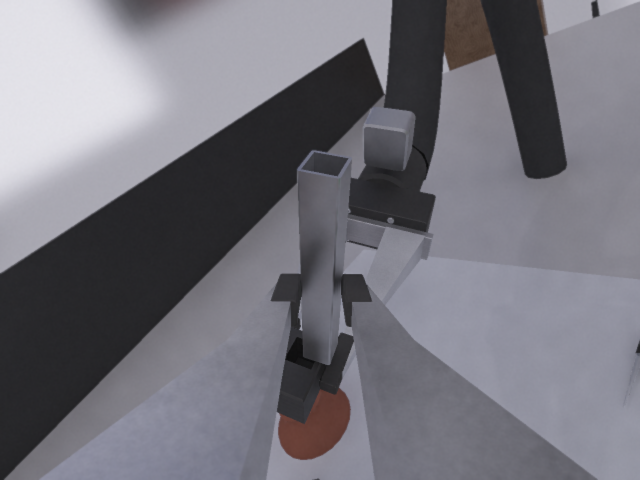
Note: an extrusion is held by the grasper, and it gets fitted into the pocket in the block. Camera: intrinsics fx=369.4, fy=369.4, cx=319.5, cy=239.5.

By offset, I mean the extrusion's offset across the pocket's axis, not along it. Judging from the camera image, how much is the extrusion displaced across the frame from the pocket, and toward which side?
9.2 mm toward the right

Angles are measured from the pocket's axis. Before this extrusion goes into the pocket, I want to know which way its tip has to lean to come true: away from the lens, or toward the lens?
Toward the lens

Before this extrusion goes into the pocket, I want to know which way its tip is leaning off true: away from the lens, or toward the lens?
Away from the lens

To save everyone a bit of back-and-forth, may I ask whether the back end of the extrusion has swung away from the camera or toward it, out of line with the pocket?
Toward

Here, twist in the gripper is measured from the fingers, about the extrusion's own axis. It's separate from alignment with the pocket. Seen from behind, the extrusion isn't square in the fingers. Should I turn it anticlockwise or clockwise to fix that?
anticlockwise
